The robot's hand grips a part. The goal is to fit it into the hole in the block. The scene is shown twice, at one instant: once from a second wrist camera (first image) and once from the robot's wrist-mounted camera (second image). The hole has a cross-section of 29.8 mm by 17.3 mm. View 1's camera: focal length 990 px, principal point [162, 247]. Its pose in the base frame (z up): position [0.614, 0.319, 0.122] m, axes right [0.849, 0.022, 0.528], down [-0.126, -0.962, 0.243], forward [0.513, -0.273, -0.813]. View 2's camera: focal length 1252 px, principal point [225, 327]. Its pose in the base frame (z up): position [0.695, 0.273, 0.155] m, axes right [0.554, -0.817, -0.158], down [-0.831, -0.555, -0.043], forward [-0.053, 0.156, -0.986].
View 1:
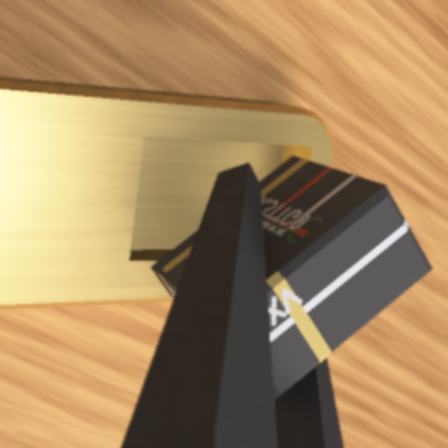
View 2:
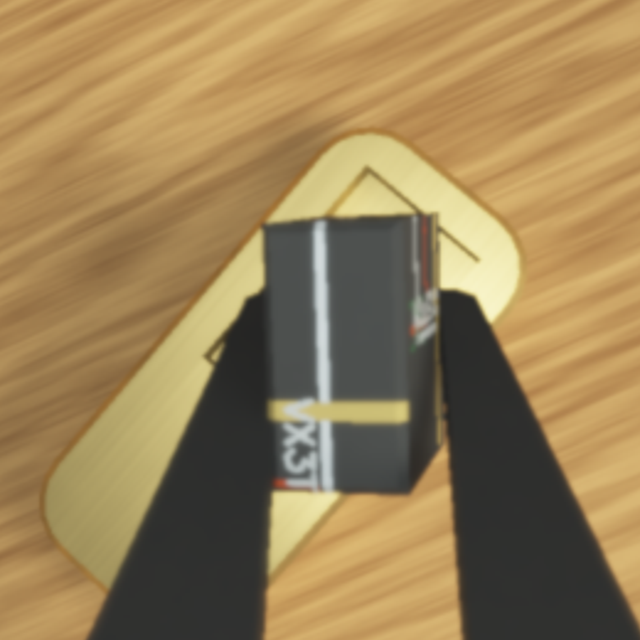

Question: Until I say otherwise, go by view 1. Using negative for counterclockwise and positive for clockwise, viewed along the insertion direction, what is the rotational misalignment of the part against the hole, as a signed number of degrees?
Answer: -41°
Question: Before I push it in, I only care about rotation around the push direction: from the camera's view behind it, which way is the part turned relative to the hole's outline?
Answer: Counterclockwise
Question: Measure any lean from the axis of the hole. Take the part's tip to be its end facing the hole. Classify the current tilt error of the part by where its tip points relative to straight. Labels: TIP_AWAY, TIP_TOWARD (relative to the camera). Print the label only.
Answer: TIP_AWAY
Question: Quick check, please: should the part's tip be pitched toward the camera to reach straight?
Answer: Yes
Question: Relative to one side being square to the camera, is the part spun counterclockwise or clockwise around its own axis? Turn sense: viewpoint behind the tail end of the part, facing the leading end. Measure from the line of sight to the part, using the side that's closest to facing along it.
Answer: clockwise
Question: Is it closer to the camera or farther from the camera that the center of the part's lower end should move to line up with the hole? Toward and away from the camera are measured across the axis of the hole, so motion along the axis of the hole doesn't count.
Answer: closer
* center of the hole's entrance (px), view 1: [224, 201]
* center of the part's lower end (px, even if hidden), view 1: [243, 245]
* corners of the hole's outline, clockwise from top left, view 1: [144, 136], [312, 146], [294, 258], [128, 261]
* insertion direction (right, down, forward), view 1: [-0.53, -0.24, 0.81]
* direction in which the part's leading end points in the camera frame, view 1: [-0.34, -0.23, 0.91]
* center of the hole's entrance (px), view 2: [339, 308]
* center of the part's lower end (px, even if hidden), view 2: [383, 328]
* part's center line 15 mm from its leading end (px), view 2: [356, 345]
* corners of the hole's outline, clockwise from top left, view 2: [366, 164], [481, 259], [312, 454], [201, 356]
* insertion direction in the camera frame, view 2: [0.16, 0.04, 0.99]
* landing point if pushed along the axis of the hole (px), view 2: [384, 330]
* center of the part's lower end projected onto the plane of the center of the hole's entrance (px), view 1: [227, 238]
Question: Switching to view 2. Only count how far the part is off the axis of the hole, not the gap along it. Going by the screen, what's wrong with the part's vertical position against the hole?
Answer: It's low
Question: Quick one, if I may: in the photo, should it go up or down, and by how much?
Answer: Up, 3 mm
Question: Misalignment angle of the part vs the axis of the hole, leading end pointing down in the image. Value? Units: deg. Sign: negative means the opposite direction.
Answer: -9
